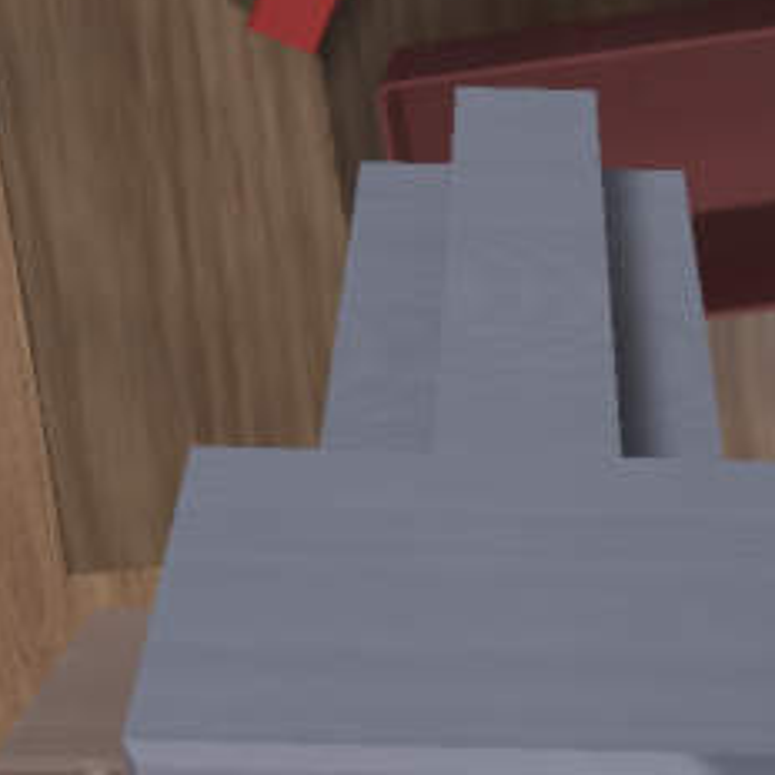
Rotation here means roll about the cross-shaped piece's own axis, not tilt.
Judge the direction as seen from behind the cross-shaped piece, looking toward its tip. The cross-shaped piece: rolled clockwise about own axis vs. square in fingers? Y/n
Yes
